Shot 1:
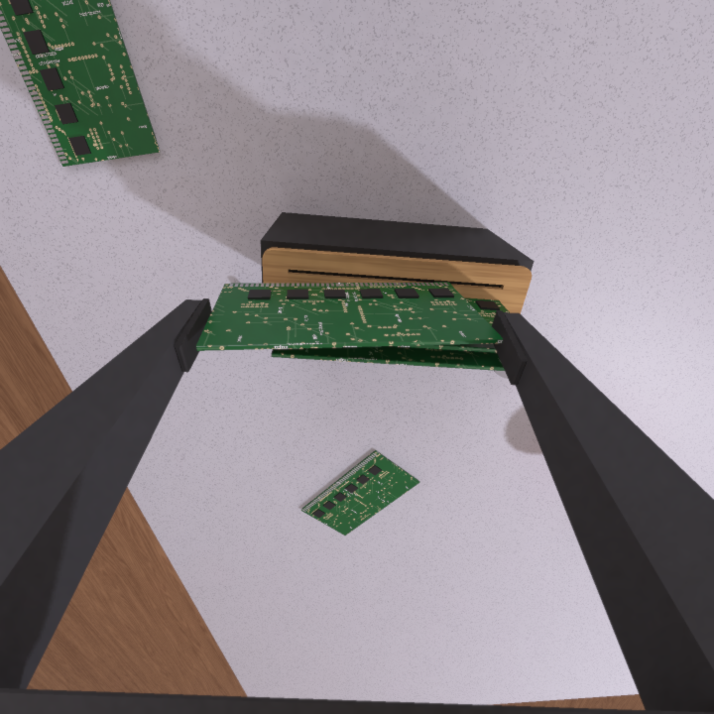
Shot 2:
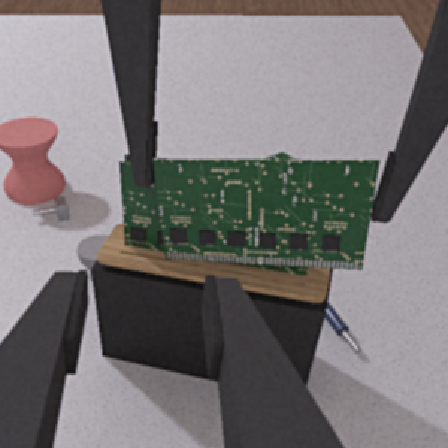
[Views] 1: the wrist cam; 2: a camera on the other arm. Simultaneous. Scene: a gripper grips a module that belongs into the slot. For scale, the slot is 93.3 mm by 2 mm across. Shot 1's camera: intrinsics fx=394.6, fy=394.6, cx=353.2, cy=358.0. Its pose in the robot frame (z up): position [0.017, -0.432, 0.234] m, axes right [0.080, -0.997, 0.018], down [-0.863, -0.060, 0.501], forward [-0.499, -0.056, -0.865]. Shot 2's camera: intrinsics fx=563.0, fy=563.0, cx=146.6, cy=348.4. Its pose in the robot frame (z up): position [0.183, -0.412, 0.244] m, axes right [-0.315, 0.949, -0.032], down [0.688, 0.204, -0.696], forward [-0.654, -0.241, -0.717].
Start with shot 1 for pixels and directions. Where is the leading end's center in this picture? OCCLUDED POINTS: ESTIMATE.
(340, 284)
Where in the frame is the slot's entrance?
(397, 279)
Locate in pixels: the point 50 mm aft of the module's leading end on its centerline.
(356, 341)
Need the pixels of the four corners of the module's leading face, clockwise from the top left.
(230, 283), (443, 282), (443, 285), (231, 287)
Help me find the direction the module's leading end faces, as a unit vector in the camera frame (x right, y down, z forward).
[-0.12, -0.51, 0.85]
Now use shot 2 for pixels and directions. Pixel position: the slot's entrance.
(208, 267)
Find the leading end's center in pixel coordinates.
(259, 263)
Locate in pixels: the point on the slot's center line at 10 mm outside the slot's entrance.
(209, 250)
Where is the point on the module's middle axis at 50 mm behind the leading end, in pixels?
(260, 165)
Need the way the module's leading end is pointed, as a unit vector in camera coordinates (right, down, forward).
[0.13, 0.72, 0.69]
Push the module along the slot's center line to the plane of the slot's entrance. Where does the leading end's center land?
(258, 273)
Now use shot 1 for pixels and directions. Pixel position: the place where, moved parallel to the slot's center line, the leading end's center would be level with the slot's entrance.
(340, 279)
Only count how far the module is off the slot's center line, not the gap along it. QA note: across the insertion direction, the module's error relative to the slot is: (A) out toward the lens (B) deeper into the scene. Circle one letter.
A
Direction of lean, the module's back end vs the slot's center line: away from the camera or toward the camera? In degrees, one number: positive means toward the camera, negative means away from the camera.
-2
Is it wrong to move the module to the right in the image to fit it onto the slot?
No
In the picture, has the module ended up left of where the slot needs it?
Yes
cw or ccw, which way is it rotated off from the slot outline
ccw
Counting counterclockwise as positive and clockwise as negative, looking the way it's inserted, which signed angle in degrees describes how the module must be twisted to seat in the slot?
-2°
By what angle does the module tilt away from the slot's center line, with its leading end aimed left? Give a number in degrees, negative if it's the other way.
6
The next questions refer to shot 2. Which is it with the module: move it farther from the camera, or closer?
Move it farther from the camera, 2 mm.
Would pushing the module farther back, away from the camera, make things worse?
No
